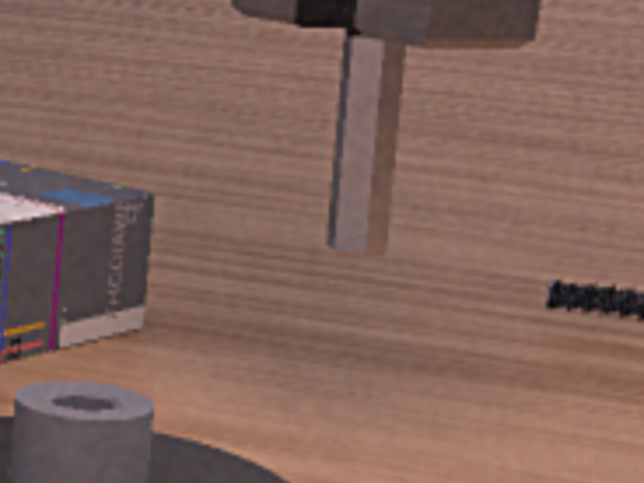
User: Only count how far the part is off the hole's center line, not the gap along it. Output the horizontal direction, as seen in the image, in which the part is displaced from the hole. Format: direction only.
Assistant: right
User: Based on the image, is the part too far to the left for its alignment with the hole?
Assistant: No
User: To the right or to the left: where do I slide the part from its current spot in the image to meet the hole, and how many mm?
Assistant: To the left, 32.2 mm
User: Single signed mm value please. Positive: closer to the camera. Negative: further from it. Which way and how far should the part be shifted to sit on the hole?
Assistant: 30.8
